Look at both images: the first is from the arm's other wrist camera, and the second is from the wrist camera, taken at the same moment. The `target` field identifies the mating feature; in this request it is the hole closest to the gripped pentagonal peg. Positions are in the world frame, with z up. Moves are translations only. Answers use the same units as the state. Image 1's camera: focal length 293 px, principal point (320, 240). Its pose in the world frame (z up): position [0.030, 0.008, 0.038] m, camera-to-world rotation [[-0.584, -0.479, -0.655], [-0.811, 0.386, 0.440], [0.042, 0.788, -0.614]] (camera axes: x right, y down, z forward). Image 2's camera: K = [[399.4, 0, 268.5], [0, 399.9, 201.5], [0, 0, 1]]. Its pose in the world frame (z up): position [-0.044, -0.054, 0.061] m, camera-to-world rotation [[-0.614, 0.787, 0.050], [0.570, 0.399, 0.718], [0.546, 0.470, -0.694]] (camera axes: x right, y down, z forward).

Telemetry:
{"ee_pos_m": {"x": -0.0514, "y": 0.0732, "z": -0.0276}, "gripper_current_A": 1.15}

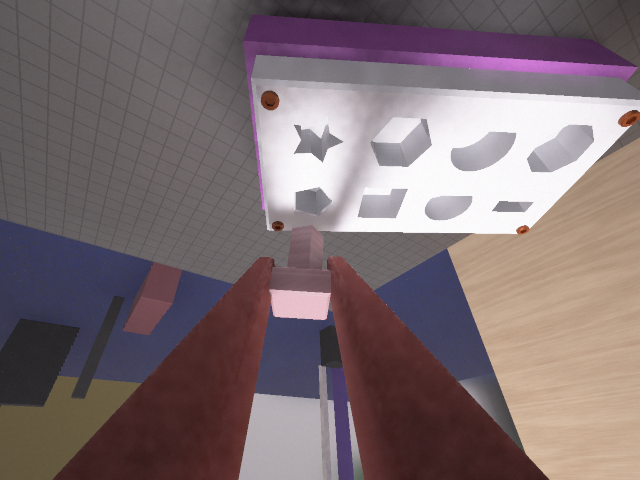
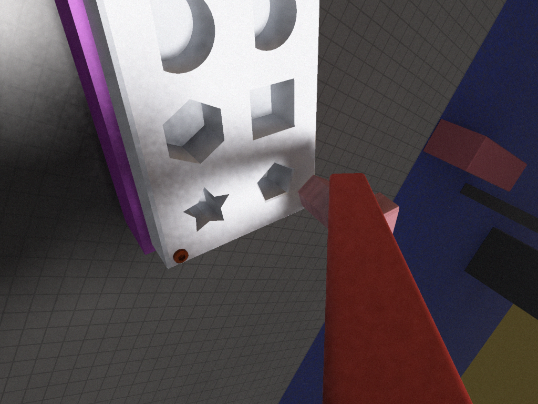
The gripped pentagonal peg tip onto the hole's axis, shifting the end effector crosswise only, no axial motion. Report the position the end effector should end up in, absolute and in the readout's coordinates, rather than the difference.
{"x": -0.0450, "y": 0.0650, "z": -0.0276}
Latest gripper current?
1.15 A
